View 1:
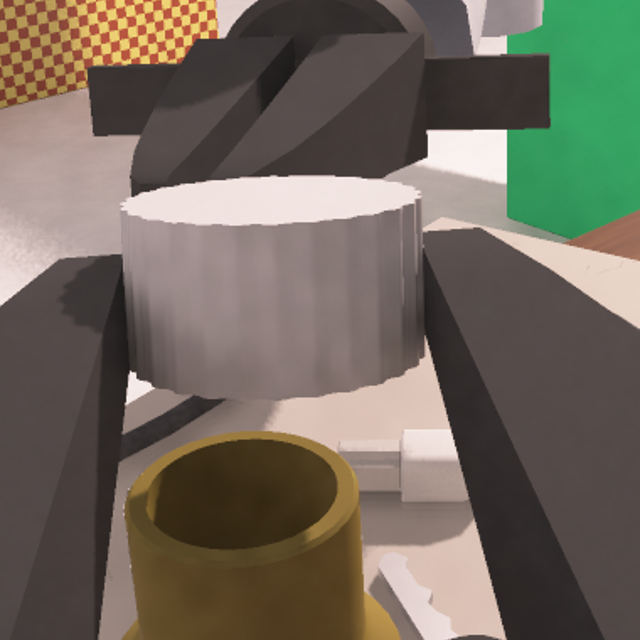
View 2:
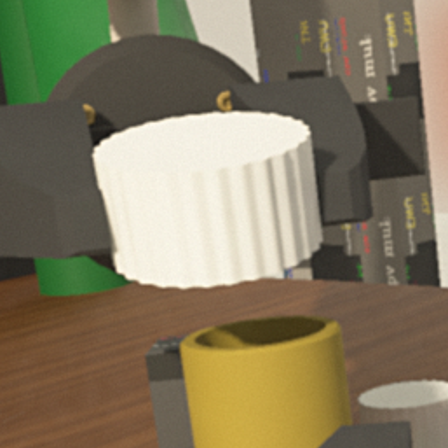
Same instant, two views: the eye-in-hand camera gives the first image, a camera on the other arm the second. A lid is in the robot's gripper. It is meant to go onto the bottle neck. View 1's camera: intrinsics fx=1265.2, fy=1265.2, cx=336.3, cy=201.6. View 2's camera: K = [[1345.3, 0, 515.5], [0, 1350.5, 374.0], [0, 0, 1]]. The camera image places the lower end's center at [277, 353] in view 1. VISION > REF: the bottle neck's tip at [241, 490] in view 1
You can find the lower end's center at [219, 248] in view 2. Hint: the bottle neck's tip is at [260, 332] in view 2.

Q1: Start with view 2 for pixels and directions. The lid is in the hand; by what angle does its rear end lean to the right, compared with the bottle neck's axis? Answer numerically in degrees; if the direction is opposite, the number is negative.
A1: -1
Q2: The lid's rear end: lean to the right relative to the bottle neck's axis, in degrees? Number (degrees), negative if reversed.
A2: -1
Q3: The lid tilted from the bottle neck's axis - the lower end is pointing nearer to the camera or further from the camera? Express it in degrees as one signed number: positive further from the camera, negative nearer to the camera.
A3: +12
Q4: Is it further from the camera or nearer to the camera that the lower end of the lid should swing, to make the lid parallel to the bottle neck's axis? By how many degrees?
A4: nearer, 12°
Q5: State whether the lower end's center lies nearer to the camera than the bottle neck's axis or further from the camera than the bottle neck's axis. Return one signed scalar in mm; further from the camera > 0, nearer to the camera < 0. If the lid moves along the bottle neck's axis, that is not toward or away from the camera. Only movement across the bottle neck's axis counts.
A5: -4.1
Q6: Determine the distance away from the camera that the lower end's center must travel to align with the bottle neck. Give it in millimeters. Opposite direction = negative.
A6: +4.1
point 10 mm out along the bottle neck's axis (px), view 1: [235, 417]
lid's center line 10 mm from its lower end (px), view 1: [274, 270]
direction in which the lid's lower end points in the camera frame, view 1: [0.03, 0.99, 0.16]
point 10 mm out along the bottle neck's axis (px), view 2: [253, 275]
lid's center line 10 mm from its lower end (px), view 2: [210, 191]
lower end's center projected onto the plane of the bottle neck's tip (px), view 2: [231, 340]
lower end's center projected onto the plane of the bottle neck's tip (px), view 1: [286, 470]
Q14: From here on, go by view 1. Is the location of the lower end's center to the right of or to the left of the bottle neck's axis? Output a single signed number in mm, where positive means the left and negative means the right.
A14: -5.5
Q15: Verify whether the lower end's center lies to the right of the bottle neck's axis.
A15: yes
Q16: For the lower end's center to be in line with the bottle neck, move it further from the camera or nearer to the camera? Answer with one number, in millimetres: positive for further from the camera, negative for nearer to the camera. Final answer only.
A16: -3.4
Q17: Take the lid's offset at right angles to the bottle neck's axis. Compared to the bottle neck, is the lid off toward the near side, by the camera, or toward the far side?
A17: Toward the far side, 3.4 mm.
